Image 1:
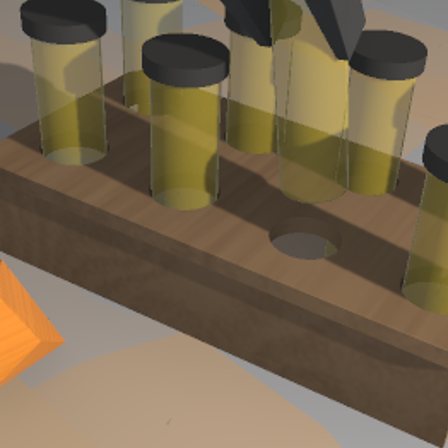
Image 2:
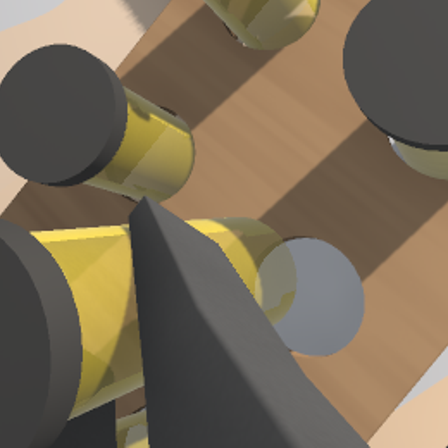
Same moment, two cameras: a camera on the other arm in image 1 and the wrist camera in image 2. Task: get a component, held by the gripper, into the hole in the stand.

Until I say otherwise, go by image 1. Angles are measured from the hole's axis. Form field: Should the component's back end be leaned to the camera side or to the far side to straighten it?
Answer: The back end should be leaned 3° to the camera side.
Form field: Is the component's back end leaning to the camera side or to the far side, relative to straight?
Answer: The back end leans 3° to the far side.
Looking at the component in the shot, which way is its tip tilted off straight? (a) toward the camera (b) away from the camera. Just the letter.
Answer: a
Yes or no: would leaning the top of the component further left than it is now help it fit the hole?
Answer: no
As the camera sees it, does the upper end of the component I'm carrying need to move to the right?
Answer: Yes
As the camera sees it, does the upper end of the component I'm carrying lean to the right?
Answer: No
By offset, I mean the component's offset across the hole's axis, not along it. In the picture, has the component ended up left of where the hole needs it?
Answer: No
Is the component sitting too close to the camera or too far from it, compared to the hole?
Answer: Too far
